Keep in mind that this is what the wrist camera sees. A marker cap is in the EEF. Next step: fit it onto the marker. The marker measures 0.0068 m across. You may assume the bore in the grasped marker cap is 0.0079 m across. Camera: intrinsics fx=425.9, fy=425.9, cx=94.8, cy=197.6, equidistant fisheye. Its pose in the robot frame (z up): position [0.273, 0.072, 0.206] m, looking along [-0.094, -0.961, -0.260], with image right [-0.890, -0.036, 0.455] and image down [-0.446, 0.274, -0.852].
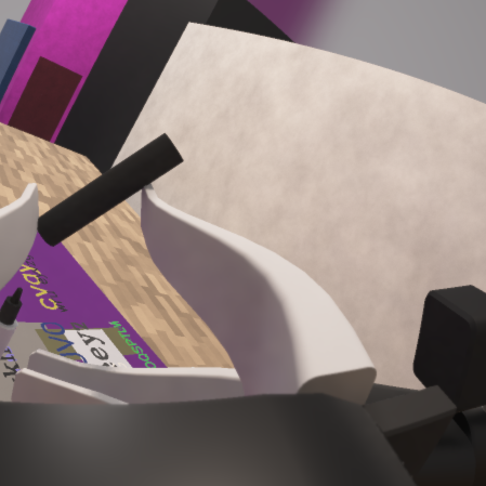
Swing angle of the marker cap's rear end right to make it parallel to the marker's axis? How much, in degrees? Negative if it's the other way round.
-28

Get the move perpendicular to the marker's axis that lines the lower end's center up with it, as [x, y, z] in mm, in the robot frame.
[-0.9, 7.9, 0.0]

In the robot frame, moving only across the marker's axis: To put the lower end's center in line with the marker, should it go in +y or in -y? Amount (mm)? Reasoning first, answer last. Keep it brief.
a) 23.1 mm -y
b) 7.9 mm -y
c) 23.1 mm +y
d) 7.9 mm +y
Move right ≈ 1.2 mm, along [-1.00, 0.03, 0.00]
Move away from the camera ≈ -7.9 mm, along [-0.03, -1.00, 0.00]
y: 1.2 × 0.03 + -7.9 × -1.0 = 7.9 mm
Answer: d

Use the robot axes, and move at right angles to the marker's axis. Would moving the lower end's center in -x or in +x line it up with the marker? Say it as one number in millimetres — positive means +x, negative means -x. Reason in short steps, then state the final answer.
Move right ≈ 1.2 mm, along [-1.00, 0.03, 0.00]
Move away from the camera ≈ -7.9 mm, along [-0.03, -1.00, 0.00]
x: 1.2 × -1.0 + -7.9 × -0.03 = -1.0 mm
Answer: -1.0

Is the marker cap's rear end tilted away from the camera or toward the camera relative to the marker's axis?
away

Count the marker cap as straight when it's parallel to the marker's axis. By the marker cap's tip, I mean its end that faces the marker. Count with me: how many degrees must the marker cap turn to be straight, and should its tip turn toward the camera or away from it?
2 degrees, away from the camera.

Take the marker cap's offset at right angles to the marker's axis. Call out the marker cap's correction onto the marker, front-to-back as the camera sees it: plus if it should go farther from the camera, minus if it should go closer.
-7.9 mm

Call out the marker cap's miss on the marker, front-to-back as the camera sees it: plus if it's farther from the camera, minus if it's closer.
+7.9 mm

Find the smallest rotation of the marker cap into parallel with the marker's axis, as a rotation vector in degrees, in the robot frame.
[-1, 28, 0]

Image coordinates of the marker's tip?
(20, 289)

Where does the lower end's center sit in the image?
(44, 233)

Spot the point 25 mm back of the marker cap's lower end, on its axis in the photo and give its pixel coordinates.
(103, 194)

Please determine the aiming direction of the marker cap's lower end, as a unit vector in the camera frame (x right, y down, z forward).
[-0.82, 0.55, 0.16]

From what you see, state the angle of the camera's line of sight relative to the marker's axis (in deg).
59

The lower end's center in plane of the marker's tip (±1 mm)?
no

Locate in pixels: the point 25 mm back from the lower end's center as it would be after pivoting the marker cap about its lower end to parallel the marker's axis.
(75, 171)

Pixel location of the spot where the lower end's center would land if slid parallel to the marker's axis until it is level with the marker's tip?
(22, 277)
